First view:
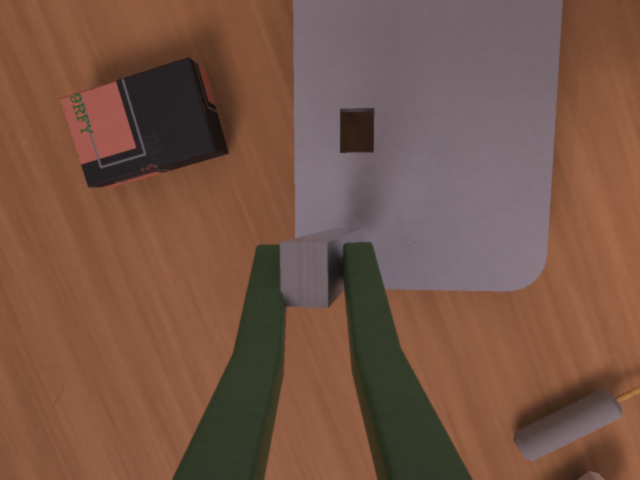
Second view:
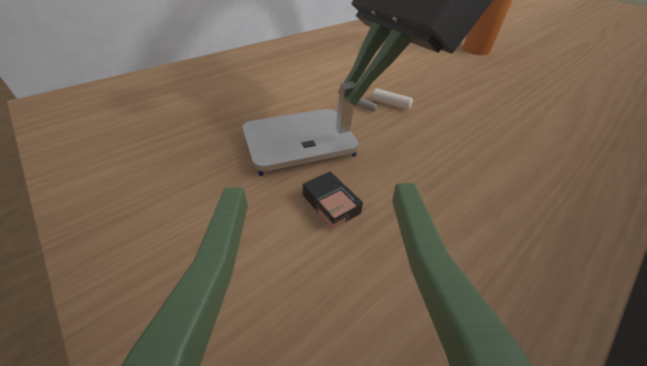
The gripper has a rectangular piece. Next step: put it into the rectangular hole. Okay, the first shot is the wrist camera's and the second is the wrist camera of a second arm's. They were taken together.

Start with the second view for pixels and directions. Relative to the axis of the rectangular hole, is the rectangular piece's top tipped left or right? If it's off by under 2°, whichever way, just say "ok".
ok
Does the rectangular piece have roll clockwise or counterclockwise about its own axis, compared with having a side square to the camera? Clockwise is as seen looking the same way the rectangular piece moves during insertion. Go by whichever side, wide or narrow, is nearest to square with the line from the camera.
counterclockwise
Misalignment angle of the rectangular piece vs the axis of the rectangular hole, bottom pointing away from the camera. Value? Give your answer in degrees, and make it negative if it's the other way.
+8
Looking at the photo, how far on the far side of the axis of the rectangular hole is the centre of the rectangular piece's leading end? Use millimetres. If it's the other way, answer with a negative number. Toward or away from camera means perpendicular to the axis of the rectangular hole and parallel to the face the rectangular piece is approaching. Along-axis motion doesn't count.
+13
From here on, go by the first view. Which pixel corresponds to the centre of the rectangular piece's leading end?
x=349, y=248
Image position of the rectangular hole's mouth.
x=357, y=130
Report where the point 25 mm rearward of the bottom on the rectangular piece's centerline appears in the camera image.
x=333, y=257
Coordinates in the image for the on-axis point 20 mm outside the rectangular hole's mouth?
x=356, y=121
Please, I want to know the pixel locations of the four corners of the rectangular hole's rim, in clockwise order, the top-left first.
x=340, y=108, x=374, y=107, x=373, y=152, x=339, y=152
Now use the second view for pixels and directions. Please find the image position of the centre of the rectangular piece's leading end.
x=342, y=129
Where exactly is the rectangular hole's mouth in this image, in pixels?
x=308, y=144
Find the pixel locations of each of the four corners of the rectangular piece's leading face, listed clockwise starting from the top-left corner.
x=335, y=128, x=346, y=125, x=349, y=131, x=339, y=133
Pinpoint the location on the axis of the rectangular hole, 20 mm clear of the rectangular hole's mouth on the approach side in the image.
x=308, y=128
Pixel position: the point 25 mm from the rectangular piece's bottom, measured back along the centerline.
x=345, y=110
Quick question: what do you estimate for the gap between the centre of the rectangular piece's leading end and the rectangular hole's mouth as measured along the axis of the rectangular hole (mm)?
12
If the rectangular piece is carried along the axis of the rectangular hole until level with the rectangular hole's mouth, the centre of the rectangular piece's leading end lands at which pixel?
x=341, y=139
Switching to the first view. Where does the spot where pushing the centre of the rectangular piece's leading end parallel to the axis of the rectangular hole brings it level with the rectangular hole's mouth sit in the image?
x=350, y=243
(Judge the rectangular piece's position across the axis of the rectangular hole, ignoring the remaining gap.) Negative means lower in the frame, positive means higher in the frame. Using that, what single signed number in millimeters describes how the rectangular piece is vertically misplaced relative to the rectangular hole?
-37 mm
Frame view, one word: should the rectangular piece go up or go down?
up
